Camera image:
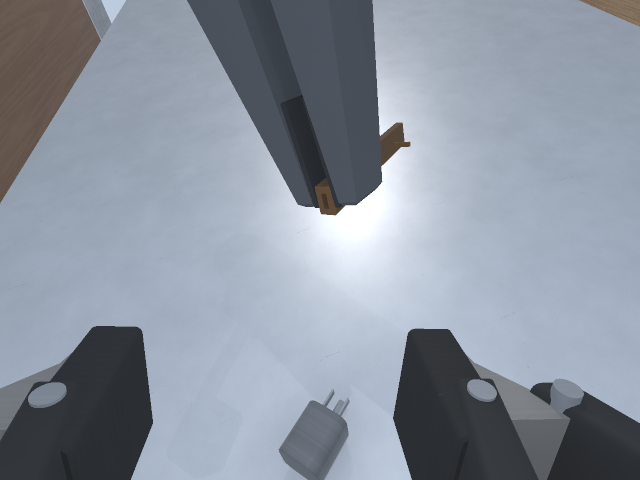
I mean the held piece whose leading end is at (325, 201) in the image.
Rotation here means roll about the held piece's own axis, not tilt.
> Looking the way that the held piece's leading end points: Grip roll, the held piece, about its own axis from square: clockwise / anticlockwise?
anticlockwise

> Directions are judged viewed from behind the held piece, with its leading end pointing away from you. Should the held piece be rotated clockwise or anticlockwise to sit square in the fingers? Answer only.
clockwise
